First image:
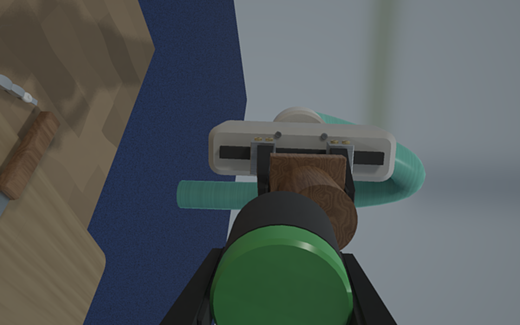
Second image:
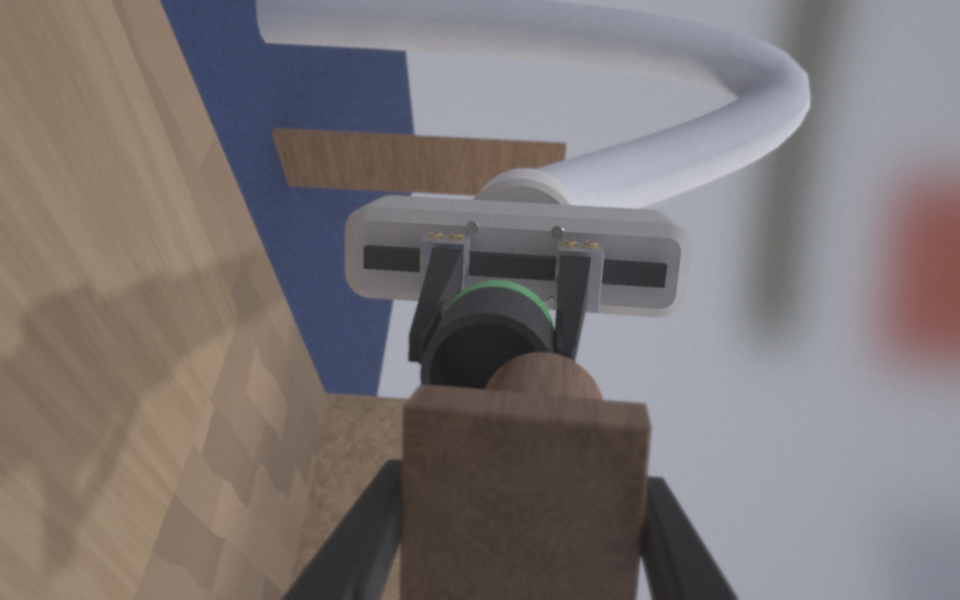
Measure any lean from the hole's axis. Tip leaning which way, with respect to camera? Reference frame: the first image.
Toward the camera.
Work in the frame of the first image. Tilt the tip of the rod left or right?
Left
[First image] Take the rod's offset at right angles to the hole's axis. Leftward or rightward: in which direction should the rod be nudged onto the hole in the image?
Leftward
